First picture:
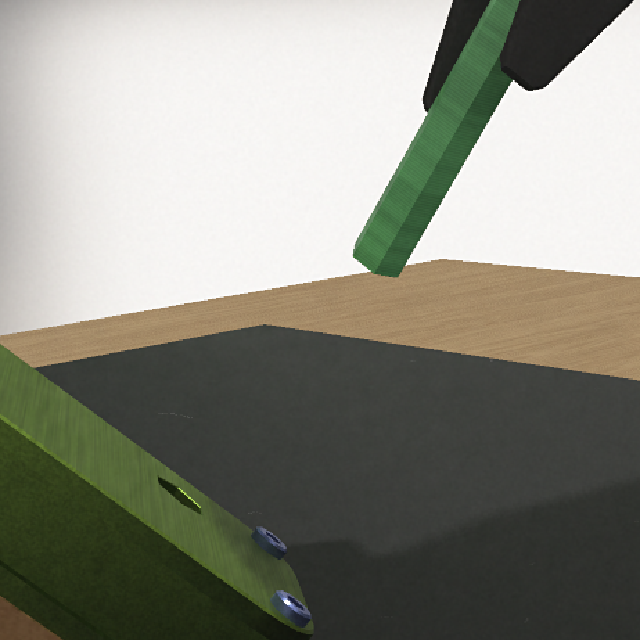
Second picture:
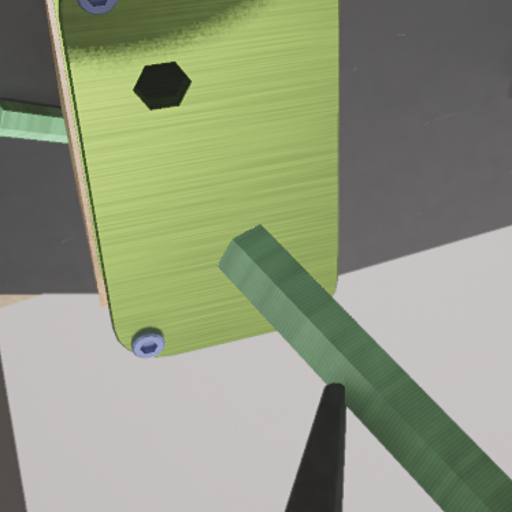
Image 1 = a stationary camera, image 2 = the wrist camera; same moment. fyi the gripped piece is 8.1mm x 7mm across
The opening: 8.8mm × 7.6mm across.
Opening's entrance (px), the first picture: (180, 495)
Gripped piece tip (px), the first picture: (375, 261)
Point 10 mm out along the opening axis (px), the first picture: (223, 440)
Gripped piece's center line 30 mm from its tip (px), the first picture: (479, 79)
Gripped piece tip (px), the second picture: (244, 249)
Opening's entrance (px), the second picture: (162, 86)
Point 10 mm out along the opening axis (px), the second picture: (175, 118)
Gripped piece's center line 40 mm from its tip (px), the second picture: (482, 499)
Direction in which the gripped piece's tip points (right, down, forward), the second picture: [-0.67, -0.60, 0.44]
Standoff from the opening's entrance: 43.1 mm
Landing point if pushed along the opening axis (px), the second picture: (175, 79)
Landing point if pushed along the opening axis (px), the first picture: (184, 502)
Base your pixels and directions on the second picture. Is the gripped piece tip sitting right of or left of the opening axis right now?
Right
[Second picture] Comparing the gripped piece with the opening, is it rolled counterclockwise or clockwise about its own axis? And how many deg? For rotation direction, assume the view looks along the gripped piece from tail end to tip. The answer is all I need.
0°
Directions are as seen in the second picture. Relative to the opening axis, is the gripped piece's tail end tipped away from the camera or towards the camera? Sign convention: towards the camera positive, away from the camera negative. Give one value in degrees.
-18
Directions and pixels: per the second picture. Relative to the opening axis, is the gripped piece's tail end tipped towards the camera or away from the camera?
Away
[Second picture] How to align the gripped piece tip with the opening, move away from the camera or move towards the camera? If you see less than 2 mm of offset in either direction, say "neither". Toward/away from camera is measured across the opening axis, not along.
neither
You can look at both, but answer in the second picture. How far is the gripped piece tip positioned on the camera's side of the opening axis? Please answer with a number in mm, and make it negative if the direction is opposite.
0.3
